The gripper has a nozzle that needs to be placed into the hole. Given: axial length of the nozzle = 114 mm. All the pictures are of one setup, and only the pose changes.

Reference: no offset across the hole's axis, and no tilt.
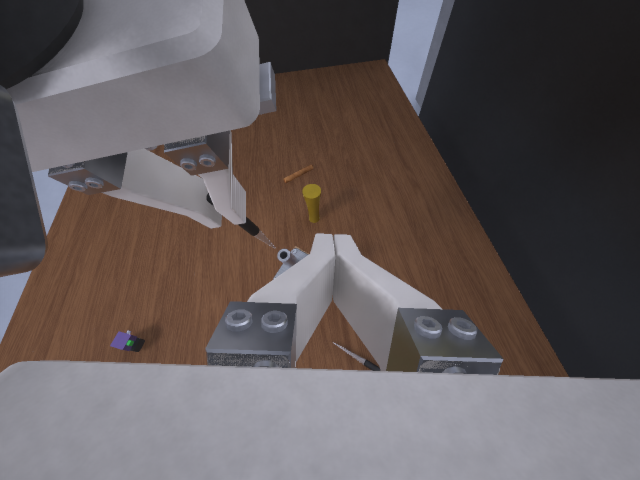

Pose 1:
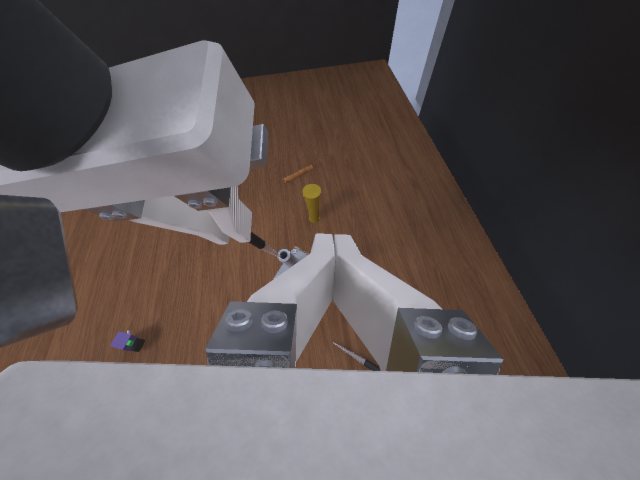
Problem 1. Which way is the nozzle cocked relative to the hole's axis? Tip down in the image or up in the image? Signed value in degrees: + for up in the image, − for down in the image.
0
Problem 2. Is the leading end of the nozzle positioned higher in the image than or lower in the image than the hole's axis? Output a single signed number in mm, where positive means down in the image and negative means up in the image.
+5
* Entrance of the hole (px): (283, 255)
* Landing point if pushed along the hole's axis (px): (283, 259)

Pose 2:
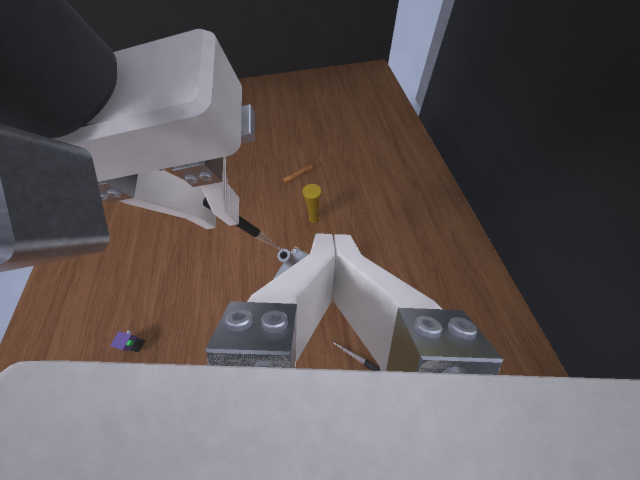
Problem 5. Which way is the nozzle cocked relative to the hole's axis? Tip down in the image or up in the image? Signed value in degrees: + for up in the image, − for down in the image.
-4
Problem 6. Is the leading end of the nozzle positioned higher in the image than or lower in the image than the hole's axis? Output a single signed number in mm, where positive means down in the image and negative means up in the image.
-4
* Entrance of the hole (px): (283, 255)
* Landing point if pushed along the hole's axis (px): (283, 251)

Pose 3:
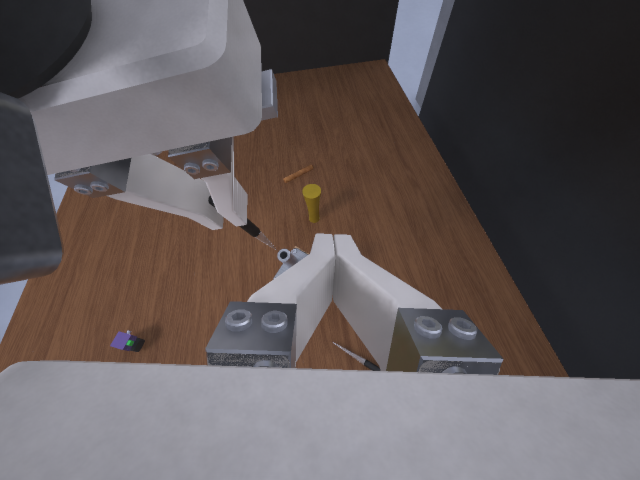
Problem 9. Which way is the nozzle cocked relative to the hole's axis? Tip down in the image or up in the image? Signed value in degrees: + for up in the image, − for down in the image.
0
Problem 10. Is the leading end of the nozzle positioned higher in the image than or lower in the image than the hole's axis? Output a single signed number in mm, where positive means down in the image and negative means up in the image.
0
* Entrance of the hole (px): (283, 255)
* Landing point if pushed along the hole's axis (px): (283, 255)

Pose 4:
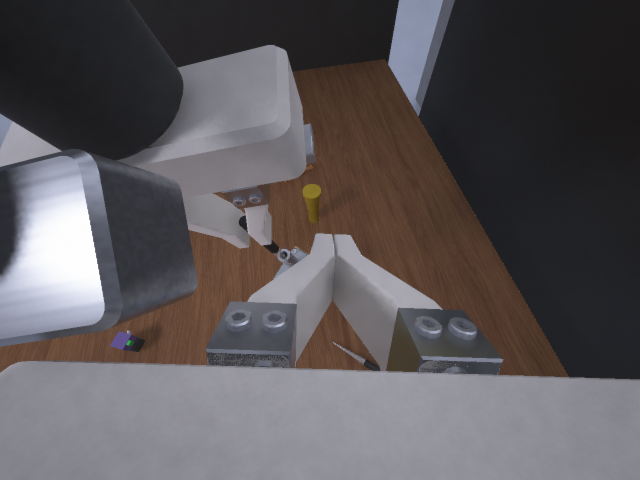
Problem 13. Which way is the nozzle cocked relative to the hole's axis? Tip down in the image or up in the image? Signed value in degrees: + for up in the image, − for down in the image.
-2
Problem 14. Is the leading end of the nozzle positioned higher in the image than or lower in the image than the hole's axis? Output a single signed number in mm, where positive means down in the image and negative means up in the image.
+11
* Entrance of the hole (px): (283, 255)
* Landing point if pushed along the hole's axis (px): (290, 264)

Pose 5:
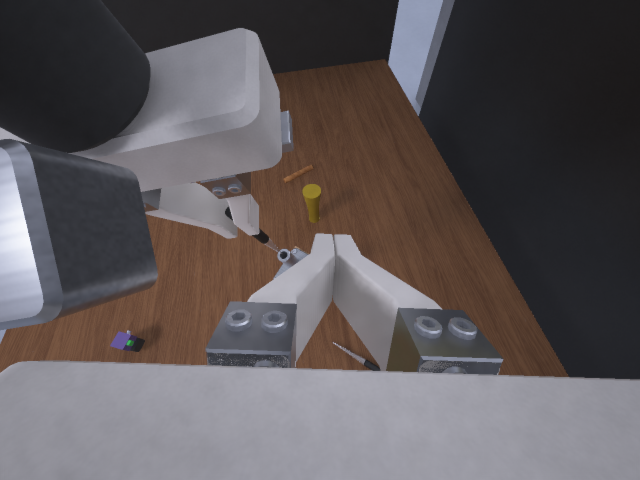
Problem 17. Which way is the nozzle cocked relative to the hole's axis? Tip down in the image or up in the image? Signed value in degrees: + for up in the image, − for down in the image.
0
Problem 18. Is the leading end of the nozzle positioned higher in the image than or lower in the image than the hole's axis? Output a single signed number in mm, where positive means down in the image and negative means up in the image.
0
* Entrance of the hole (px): (283, 255)
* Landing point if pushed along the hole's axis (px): (283, 255)

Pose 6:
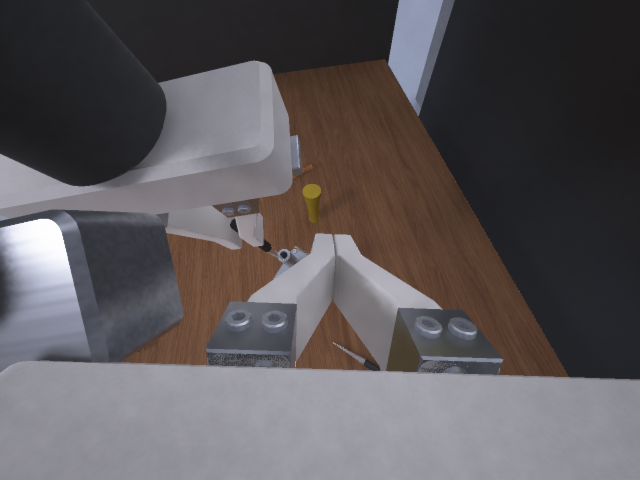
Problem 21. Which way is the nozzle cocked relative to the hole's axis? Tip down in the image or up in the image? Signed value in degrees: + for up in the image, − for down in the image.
+1
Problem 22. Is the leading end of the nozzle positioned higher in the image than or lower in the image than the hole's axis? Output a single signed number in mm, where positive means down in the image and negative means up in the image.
+6
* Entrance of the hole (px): (283, 255)
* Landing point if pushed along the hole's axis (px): (283, 260)

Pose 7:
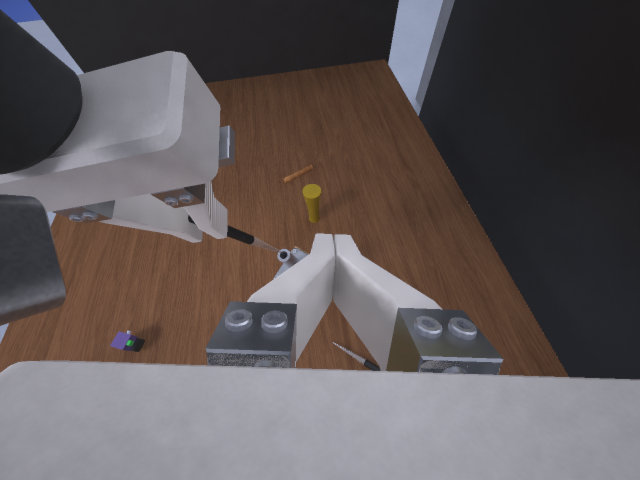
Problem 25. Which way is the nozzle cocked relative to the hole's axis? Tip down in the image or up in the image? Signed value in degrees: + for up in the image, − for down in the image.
+1
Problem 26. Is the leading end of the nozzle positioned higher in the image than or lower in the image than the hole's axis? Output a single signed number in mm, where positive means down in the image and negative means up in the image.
0
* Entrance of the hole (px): (283, 255)
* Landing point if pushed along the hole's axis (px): (284, 254)
